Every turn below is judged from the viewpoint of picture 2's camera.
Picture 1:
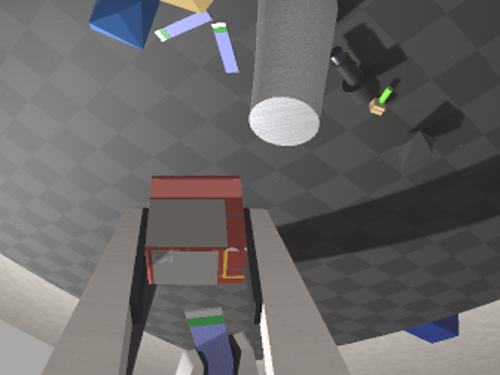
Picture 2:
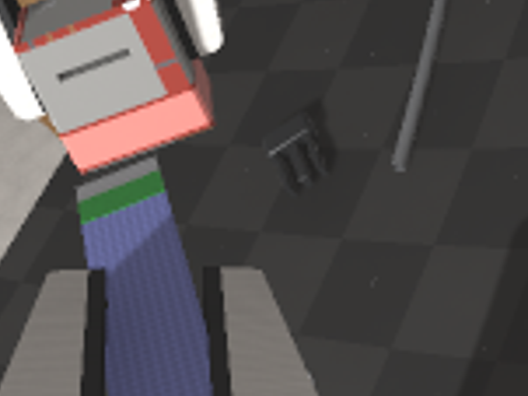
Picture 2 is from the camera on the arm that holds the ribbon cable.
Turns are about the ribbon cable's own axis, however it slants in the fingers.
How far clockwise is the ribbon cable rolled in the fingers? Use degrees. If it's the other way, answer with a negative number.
-21
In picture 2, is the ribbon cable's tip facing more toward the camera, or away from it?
away
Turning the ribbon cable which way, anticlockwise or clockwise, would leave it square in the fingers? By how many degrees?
clockwise, 21°
